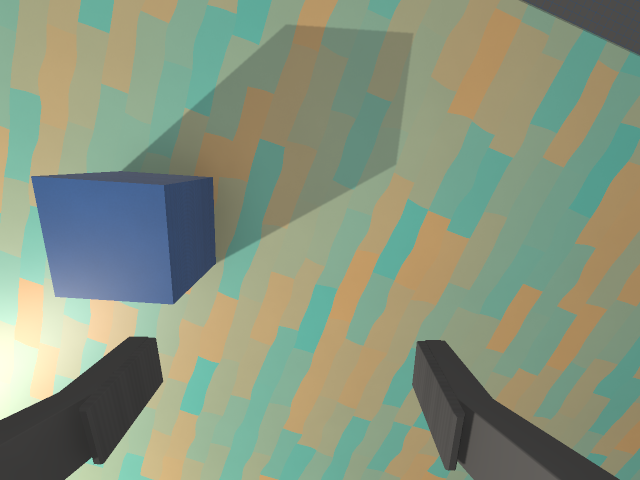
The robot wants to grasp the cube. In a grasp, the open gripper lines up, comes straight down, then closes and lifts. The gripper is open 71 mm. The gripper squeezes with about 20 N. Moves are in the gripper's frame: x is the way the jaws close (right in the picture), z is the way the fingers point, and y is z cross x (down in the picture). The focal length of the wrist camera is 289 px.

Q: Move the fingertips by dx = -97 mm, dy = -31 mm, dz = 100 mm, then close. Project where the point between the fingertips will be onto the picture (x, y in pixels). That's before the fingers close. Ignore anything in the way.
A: (141, 200)

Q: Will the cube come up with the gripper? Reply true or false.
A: true
